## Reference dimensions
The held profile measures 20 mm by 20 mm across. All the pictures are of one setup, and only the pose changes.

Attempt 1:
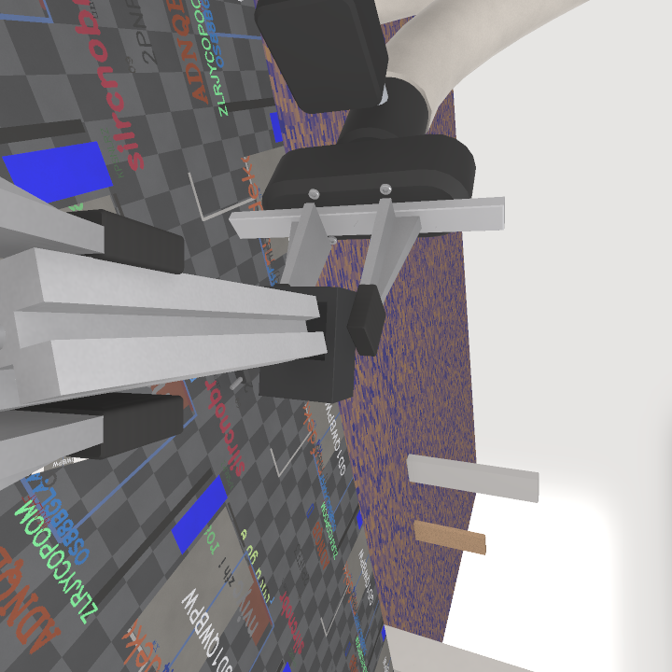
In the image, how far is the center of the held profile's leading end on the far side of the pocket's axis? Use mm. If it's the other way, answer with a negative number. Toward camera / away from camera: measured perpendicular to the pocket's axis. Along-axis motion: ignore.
0.0
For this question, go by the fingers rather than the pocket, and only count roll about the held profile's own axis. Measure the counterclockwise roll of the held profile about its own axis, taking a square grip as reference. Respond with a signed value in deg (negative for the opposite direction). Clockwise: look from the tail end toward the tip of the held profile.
12
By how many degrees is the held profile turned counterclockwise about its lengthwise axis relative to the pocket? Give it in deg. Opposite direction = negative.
15
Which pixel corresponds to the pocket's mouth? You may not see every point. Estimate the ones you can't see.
(299,330)
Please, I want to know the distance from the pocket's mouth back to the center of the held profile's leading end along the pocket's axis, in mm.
3.4

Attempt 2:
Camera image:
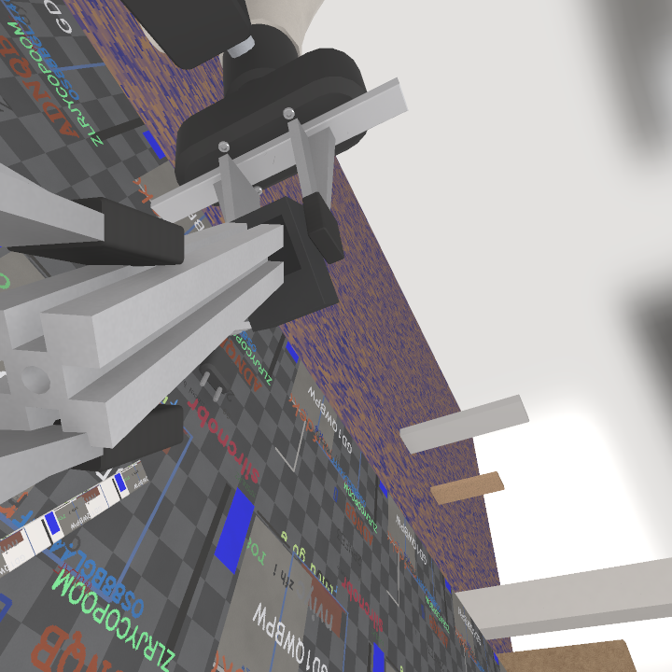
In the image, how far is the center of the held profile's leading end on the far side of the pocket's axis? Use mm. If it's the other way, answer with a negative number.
1.5
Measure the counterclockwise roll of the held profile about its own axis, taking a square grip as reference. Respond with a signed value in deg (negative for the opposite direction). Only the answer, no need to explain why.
-4
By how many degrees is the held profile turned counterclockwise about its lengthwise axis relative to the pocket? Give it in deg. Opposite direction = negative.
-25
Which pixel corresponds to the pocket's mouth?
(266,252)
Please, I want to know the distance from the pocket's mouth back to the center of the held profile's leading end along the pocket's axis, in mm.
6.1

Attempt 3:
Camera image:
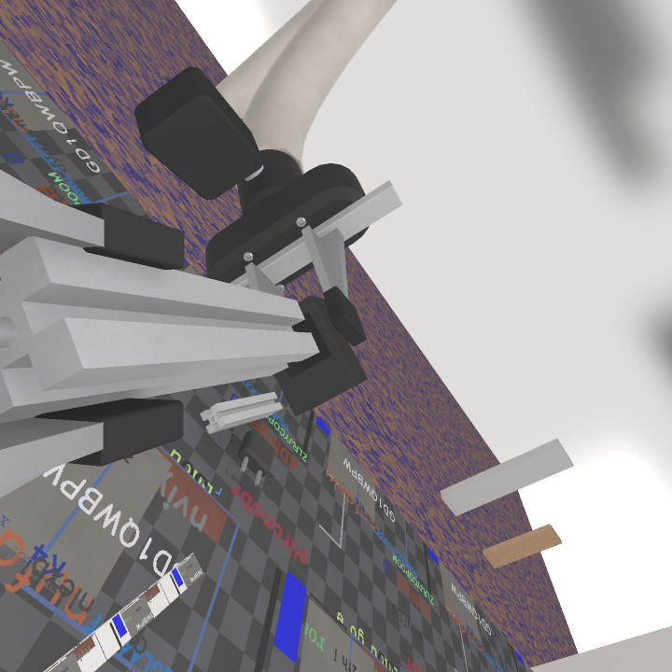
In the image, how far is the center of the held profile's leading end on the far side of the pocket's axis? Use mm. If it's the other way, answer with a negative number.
-4.4
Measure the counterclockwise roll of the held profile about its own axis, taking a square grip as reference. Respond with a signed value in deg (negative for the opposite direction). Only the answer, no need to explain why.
26
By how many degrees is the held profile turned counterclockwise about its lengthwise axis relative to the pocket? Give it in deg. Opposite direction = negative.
-4
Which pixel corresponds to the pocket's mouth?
(299,345)
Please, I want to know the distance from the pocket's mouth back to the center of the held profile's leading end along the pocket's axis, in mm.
27.0

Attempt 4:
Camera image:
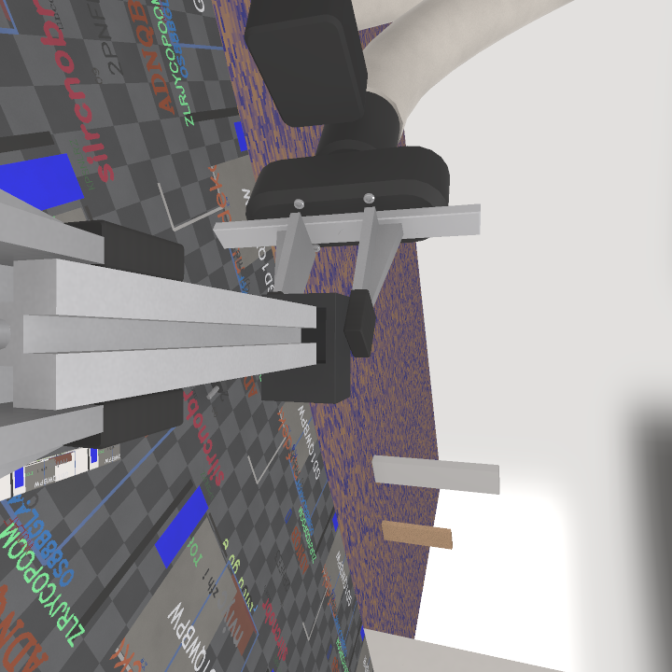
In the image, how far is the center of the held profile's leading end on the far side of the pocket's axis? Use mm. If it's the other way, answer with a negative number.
0.0
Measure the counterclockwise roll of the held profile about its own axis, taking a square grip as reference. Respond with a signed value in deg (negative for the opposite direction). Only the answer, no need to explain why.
0
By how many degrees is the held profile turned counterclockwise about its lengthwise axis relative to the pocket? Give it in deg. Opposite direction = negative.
0
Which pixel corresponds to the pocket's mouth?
(299,335)
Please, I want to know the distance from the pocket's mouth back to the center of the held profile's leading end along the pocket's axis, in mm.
10.0

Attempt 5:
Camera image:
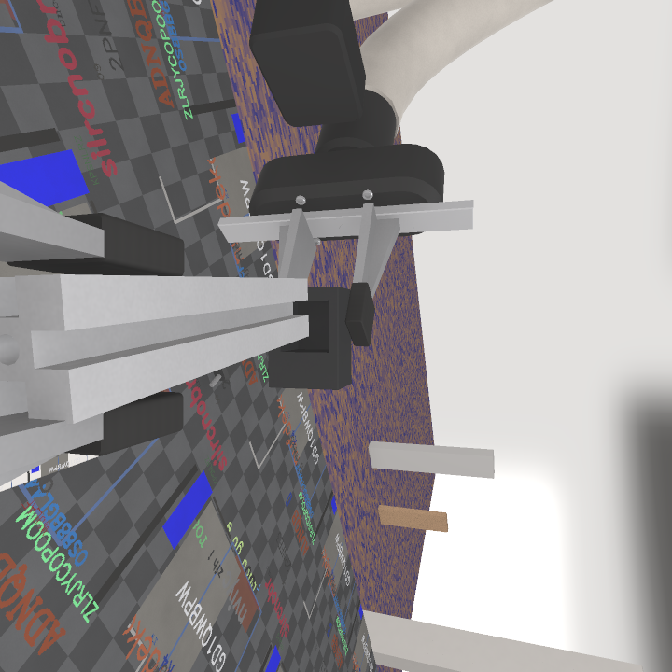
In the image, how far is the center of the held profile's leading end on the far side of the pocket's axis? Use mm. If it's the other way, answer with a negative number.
0.8
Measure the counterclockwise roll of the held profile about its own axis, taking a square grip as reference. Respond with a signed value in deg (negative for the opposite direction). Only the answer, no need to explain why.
0
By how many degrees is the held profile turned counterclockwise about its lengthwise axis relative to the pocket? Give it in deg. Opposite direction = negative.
0
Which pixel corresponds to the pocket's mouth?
(304,326)
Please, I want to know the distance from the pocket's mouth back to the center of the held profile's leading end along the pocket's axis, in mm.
22.3
